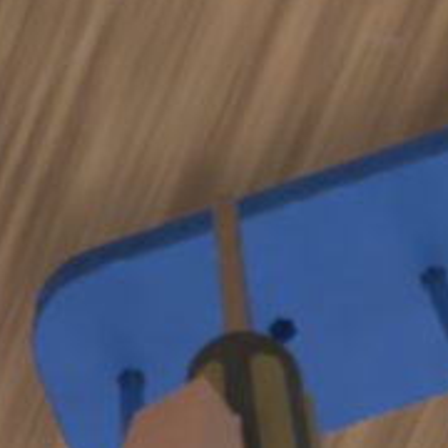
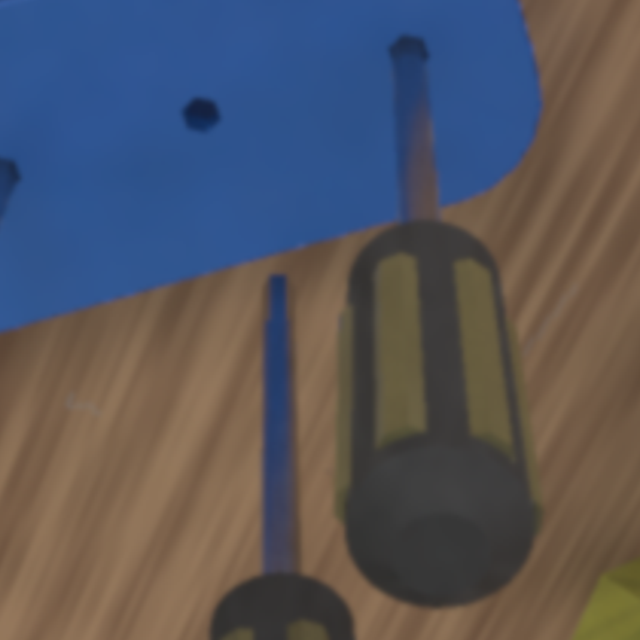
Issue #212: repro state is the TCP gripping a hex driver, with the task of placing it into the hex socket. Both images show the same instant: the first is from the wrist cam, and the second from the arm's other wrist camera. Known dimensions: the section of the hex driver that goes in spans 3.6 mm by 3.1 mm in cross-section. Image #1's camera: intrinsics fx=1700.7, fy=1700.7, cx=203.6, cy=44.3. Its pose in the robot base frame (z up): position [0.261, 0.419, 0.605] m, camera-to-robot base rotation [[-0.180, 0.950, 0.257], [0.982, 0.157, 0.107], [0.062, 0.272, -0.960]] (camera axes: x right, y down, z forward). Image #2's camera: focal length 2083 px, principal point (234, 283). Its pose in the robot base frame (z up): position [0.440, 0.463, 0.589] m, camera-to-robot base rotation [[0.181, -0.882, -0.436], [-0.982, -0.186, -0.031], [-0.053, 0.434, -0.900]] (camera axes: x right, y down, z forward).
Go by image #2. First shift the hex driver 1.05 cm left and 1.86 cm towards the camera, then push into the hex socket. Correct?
No. Swing the hex driver's tail end 3° left and 3° towards the camera, pivoting on its tip. Twist it 14° clockwise, as seen from its tail end. Then make that move, and guide it straight in.
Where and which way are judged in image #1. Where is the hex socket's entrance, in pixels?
(282, 330)
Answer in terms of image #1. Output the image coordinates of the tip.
(224, 202)
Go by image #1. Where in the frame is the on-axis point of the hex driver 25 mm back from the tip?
(231, 265)
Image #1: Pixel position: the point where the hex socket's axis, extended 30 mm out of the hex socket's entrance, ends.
(307, 434)
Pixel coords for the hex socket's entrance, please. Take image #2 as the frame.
(201, 115)
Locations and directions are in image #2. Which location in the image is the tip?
(278, 286)
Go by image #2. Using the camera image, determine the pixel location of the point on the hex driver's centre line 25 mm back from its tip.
(279, 407)
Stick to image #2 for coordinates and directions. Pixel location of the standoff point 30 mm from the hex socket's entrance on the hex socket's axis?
(179, 232)
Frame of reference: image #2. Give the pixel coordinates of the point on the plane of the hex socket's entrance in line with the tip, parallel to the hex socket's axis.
(278, 285)
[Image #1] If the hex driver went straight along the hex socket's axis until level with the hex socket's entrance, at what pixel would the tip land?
(224, 201)
